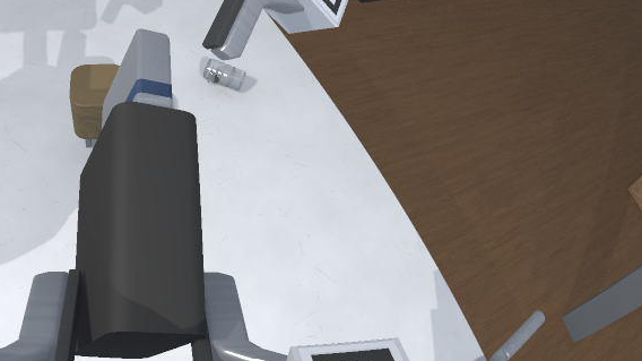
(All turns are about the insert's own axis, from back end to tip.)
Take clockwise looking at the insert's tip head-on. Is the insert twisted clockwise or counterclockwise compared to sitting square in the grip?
Counterclockwise
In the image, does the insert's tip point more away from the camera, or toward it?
Away
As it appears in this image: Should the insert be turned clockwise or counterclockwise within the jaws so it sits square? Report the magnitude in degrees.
Counterclockwise, 17°
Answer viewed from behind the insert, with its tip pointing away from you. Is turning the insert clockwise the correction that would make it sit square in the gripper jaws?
No
